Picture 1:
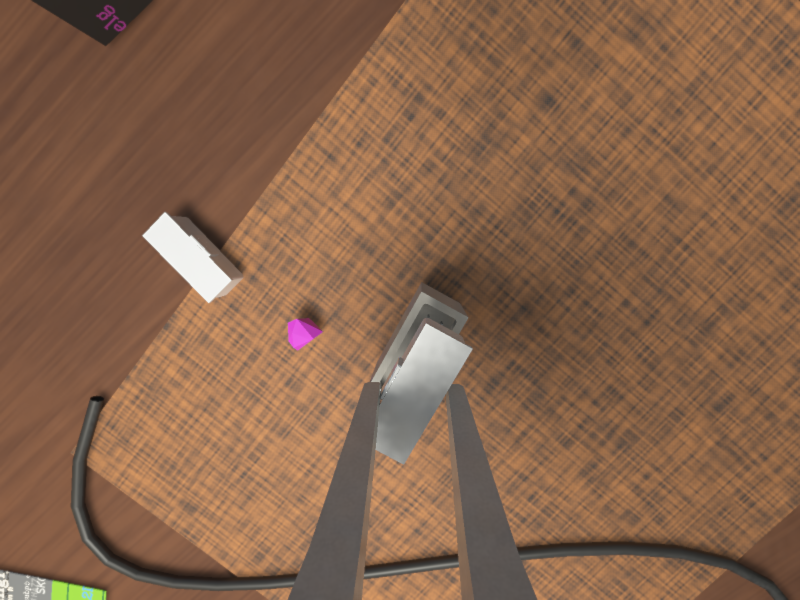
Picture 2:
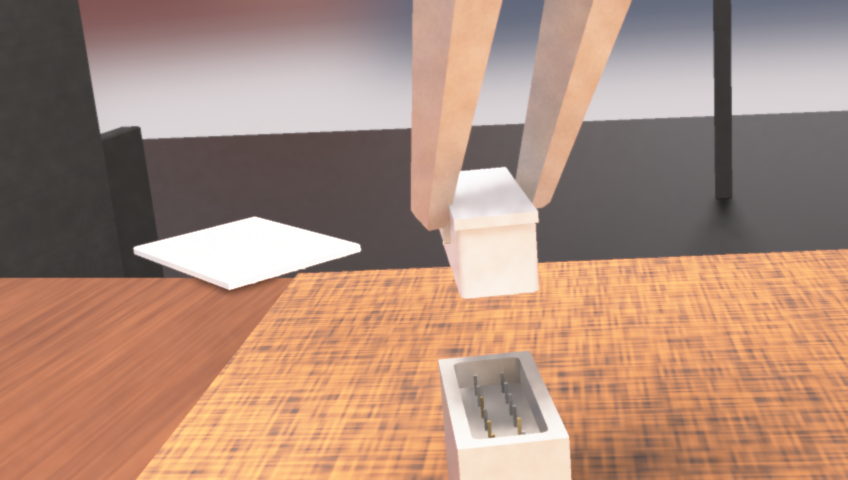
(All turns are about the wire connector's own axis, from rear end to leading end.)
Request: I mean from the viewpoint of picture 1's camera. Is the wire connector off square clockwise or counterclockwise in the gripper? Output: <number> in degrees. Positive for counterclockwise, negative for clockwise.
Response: -27

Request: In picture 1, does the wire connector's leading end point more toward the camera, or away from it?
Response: Away
